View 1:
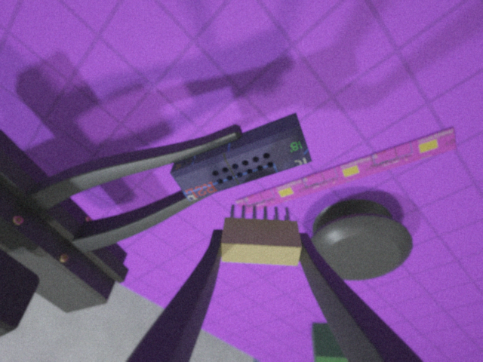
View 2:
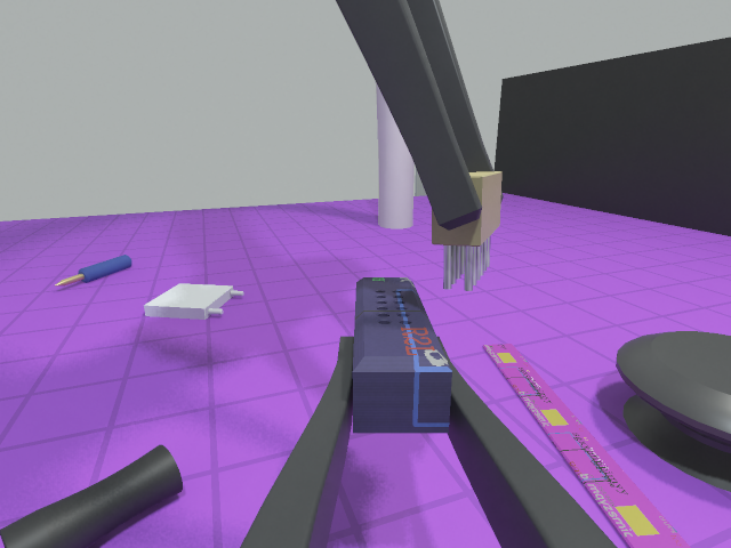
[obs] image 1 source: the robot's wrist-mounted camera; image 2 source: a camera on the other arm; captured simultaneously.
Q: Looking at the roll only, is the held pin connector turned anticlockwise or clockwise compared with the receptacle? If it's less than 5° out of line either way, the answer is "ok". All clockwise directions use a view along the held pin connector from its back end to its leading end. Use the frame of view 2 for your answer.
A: Clockwise

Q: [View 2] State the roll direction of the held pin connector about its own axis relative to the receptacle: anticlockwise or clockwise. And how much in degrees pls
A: Clockwise, 25.0°

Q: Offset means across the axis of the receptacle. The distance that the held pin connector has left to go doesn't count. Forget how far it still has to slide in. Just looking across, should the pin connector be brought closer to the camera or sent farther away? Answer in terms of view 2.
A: closer

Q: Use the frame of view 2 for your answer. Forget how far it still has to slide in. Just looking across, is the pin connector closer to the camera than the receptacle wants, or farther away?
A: farther away

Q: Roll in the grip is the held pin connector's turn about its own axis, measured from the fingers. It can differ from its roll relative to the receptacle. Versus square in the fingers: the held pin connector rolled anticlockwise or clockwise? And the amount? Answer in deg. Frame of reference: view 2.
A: 0.0°

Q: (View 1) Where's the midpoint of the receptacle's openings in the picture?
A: (242, 169)

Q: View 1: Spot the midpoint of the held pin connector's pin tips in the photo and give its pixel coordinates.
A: (259, 211)

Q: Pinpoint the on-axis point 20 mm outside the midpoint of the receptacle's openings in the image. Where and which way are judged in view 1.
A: (241, 197)

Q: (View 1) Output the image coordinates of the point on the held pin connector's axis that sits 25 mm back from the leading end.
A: (260, 251)

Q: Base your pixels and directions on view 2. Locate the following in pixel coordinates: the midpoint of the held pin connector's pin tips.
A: (468, 276)

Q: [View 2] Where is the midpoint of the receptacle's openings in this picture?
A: (391, 304)

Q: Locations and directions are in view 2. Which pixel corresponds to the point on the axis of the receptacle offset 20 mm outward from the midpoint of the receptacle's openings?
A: (392, 231)

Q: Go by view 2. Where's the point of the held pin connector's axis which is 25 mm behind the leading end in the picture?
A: (470, 181)

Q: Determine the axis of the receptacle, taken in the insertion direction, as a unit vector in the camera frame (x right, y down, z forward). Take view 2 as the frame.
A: [0.00, 0.97, 0.25]

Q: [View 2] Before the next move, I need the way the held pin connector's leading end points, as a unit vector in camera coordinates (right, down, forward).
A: [0.04, 0.97, 0.25]

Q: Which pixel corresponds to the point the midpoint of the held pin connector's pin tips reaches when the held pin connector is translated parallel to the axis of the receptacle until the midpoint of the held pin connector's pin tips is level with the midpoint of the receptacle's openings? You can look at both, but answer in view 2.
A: (466, 304)

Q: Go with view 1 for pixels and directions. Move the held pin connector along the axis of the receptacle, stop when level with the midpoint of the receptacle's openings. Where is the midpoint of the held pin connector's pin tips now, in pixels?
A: (259, 200)
